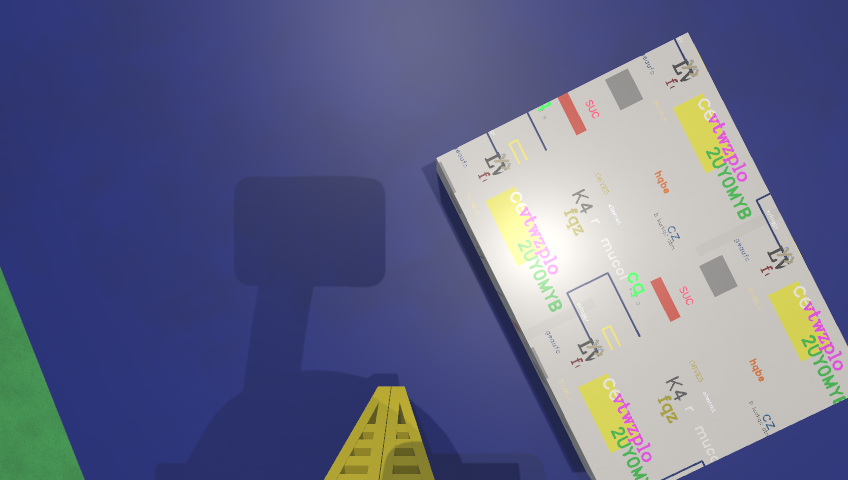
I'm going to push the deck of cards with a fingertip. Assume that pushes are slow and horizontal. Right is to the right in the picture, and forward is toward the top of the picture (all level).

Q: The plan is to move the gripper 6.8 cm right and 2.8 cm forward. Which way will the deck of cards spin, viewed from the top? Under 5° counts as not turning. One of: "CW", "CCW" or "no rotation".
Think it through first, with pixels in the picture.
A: The push goes from (392, 399) to (649, 294).
In the picture, it goes mostly right.
The center of mass is at (633, 269).
The push's line passes below the center of mass.
Pushing right, below the center of mass, turns it counterclockwise.
Answer: CCW
